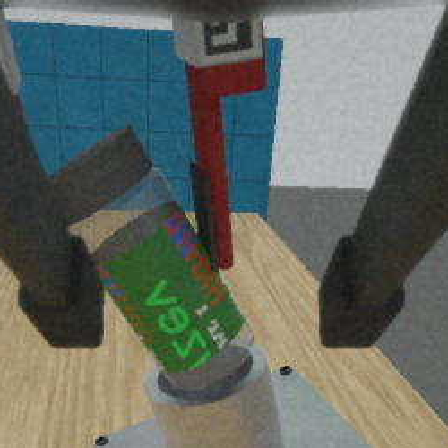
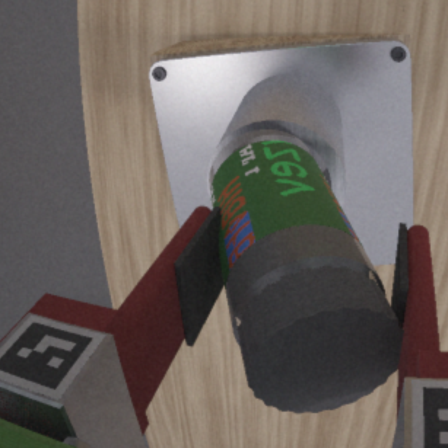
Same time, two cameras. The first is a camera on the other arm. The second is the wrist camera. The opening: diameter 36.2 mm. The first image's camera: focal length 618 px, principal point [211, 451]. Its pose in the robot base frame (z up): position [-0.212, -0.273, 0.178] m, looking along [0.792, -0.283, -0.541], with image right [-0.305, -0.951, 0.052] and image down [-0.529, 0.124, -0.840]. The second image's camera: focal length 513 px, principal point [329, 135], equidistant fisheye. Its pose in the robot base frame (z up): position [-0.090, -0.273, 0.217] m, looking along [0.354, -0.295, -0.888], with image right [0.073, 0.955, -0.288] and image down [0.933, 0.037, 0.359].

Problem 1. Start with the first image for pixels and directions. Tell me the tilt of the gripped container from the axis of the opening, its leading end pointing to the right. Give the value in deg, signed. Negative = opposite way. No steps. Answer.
16
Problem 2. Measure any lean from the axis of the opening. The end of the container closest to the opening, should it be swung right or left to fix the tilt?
It should be swung left.
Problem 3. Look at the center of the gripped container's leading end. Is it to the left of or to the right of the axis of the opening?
right
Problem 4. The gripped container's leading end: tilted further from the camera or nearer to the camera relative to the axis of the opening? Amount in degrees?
nearer, 3°
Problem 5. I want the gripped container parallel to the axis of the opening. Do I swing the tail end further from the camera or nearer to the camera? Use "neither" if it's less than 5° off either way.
neither
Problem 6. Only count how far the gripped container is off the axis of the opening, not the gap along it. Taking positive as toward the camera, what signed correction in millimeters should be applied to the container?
-6 mm
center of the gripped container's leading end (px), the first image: [214, 362]
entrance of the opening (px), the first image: [204, 369]
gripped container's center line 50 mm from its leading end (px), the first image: [135, 237]
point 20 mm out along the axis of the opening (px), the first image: [191, 320]
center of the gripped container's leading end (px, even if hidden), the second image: [262, 175]
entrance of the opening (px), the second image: [275, 186]
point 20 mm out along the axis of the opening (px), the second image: [269, 217]
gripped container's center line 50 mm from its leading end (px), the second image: [297, 280]
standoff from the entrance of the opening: 0.5 cm
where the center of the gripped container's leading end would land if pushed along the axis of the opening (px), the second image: [264, 169]
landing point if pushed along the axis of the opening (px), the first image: [217, 374]
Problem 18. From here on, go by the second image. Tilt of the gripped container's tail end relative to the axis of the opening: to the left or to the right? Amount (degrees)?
right, 16°
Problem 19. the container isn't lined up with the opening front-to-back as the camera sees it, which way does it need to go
back, away from the camera
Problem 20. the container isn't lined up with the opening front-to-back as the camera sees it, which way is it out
forward, toward the camera
